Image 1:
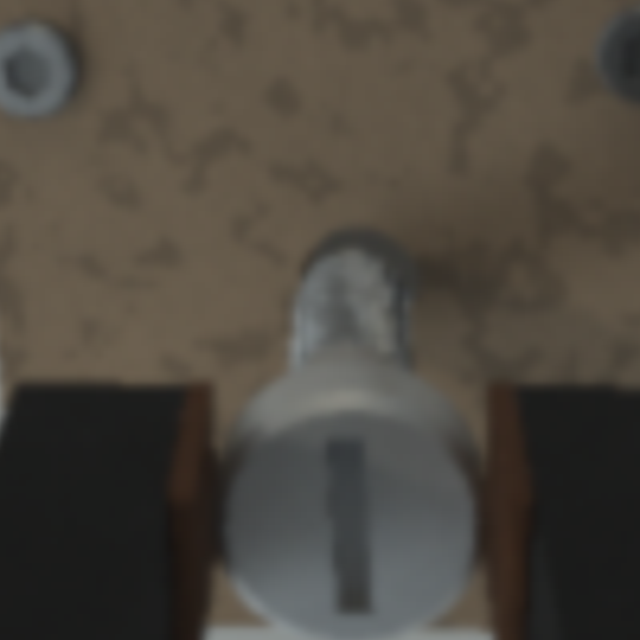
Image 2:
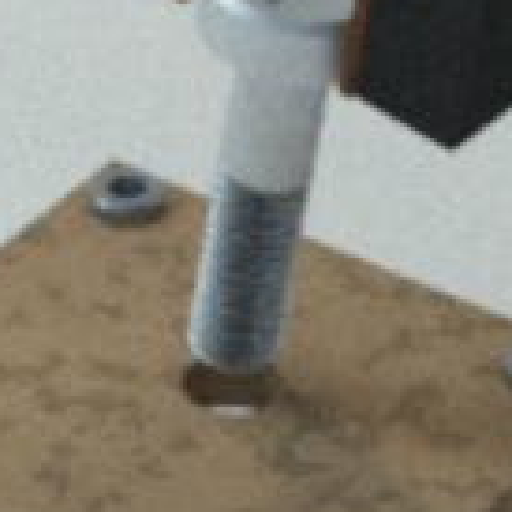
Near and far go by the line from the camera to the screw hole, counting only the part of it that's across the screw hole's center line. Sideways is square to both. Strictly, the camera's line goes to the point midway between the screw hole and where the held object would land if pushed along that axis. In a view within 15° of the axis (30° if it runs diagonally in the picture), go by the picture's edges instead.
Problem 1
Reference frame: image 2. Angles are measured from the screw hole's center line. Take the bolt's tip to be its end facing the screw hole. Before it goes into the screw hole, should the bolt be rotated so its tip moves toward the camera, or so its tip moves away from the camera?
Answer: It should be rotated so its tip moves toward the camera.

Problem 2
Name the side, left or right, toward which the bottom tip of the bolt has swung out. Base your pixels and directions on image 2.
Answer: left

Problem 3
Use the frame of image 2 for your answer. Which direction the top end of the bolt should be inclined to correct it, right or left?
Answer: It should be inclined to the left.

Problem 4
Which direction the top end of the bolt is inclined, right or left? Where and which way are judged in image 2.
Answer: It is inclined to the right.
